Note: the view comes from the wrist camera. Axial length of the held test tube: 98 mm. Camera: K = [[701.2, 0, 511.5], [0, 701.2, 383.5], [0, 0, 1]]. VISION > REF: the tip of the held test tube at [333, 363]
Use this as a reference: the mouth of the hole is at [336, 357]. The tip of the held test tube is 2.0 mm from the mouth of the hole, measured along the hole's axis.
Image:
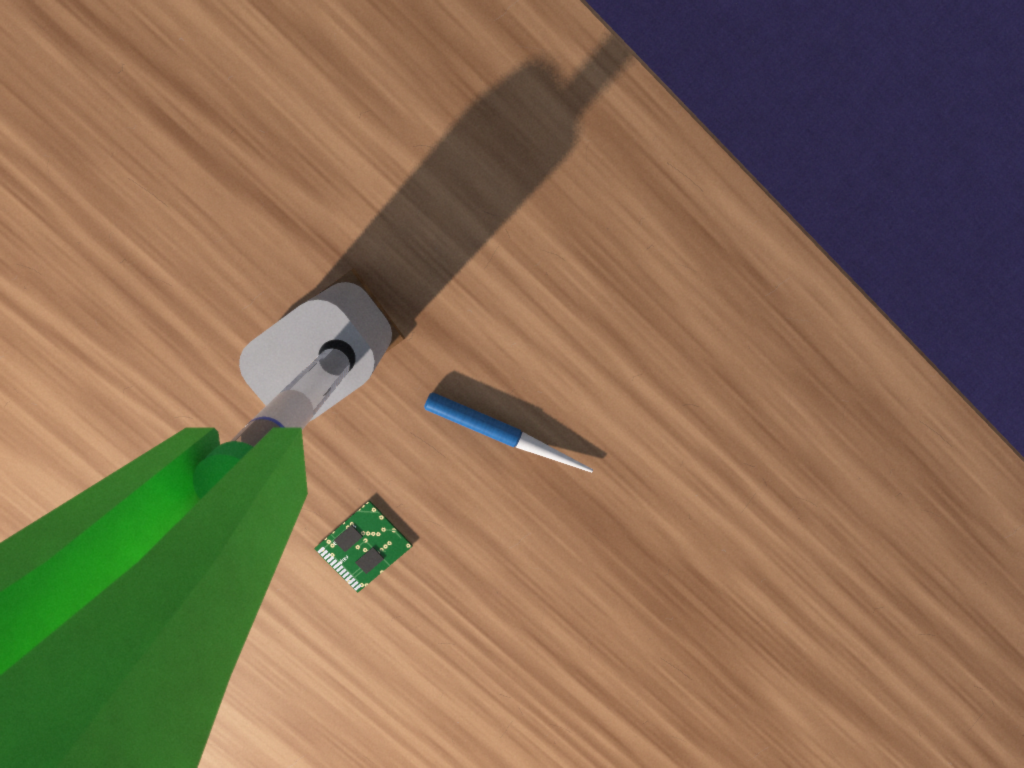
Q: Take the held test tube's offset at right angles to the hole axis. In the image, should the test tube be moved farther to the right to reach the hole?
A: Yes
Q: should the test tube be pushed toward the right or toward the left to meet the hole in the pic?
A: toward the right
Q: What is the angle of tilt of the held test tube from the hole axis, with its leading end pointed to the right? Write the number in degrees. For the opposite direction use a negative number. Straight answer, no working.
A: 2
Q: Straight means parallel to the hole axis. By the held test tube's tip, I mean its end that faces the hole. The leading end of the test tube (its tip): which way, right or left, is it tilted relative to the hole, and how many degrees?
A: Right, 2°
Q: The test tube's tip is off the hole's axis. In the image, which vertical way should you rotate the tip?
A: Down
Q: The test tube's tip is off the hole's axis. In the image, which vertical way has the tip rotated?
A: Up
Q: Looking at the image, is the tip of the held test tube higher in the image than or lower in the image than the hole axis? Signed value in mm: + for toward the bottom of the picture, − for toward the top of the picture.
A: 1.8
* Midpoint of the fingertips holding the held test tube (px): [250, 458]
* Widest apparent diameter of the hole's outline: 38 px
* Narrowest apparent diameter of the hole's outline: 35 px
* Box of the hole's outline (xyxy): [318, 339, 355, 375]
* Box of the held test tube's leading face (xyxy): [319, 349, 348, 377]
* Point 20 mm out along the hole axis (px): [324, 371]
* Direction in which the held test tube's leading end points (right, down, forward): [0.00, -0.29, 0.96]
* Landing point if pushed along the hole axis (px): [335, 362]
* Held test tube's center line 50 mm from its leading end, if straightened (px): [298, 404]
